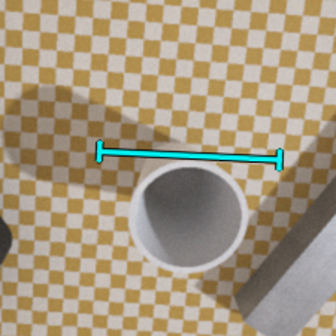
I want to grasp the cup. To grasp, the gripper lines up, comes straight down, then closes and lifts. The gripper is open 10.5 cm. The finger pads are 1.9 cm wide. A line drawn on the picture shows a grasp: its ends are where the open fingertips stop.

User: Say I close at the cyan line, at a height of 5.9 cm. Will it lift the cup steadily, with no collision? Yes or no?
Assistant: No
